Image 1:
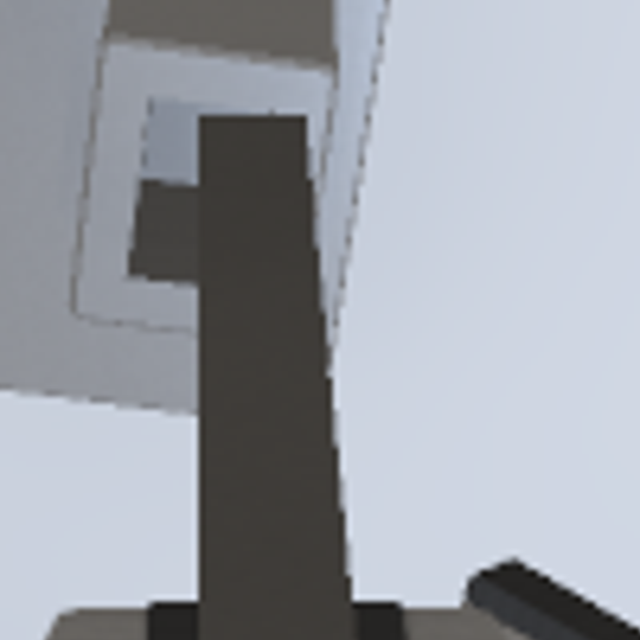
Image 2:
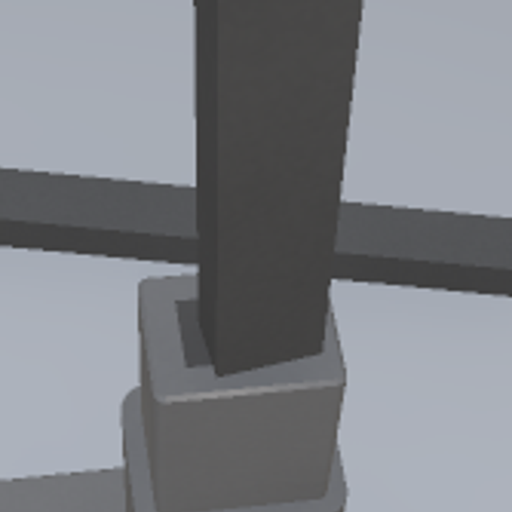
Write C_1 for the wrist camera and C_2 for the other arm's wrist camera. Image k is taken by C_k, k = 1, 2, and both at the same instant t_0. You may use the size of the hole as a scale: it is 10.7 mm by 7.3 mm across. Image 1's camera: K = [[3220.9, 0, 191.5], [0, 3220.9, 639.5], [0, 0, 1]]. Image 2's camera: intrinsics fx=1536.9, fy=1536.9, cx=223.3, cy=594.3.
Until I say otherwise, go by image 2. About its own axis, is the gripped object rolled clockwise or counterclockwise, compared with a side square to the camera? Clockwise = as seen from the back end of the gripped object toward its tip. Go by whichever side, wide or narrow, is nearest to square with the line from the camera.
Counterclockwise
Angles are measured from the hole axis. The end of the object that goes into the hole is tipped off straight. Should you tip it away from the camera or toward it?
toward
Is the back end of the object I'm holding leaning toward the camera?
Yes.
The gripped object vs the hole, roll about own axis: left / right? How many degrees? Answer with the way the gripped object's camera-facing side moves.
Right, 7°
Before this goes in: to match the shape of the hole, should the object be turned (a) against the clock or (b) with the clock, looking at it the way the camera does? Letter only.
b
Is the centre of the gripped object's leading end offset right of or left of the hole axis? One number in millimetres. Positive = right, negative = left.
1.7
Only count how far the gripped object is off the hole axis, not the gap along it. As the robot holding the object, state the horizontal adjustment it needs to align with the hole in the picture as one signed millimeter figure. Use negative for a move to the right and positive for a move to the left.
+1.7 mm
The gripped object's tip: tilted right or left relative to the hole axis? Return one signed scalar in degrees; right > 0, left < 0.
1
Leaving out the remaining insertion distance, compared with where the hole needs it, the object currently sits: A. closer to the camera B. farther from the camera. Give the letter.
A
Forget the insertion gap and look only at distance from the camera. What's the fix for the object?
Move it away from the camera.
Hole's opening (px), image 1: [201, 196]
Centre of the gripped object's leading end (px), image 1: [250, 194]
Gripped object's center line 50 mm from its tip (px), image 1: [270, 601]
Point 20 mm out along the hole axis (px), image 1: [190, 318]
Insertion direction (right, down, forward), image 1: [0.03, -0.44, 0.90]
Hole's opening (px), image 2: [240, 328]
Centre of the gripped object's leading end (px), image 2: [260, 337]
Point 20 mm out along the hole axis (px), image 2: [251, 167]
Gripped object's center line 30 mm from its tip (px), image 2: [272, 84]
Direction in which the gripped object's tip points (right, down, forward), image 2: [-0.01, 0.42, 0.91]
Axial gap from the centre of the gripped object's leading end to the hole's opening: 2.0 mm
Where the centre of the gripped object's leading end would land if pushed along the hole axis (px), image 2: [258, 351]
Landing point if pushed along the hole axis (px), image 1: [251, 183]
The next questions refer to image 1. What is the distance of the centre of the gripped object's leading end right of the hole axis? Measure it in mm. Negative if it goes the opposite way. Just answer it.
2.8
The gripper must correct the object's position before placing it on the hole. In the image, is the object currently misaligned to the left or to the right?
To the right
